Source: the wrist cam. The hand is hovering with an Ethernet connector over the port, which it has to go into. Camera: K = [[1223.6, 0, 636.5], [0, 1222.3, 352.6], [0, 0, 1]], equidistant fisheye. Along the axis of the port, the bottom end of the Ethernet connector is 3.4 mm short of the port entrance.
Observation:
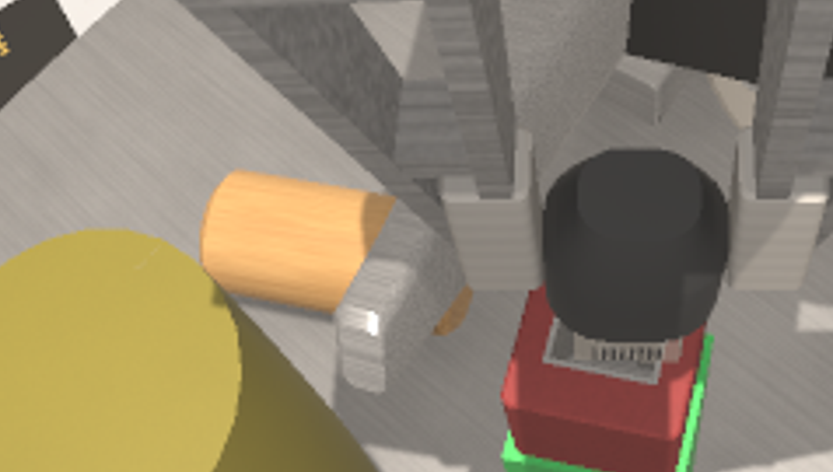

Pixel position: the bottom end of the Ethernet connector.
(626, 334)

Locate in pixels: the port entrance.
(607, 340)

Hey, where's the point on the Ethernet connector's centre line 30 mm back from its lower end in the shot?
(638, 205)

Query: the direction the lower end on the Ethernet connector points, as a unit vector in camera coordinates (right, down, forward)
[-0.04, 0.37, 0.93]

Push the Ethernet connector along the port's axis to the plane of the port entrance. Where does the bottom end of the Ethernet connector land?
(626, 345)

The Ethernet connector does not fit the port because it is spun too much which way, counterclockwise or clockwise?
counterclockwise

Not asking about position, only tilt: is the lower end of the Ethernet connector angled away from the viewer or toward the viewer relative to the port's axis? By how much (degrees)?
away, 0.9 degrees

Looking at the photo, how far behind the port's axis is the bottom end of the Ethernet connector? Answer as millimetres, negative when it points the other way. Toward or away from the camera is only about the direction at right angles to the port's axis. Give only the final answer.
-1
